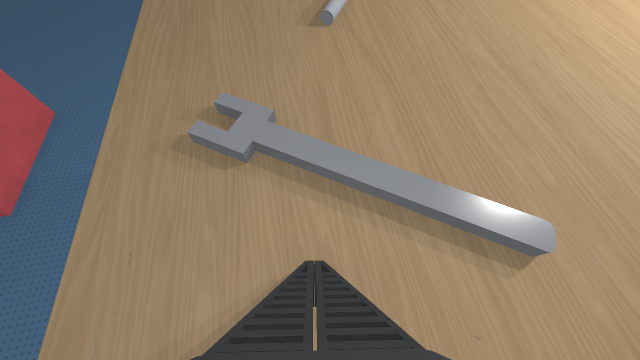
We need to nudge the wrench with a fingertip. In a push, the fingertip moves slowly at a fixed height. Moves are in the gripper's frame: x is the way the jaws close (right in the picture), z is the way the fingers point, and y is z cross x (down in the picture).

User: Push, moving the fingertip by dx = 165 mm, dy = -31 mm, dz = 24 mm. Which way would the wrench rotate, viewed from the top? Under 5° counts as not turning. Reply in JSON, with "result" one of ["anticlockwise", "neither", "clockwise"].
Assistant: {"result": "anticlockwise"}

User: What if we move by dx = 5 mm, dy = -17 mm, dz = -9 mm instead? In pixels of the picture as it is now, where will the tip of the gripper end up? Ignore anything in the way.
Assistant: (322, 250)
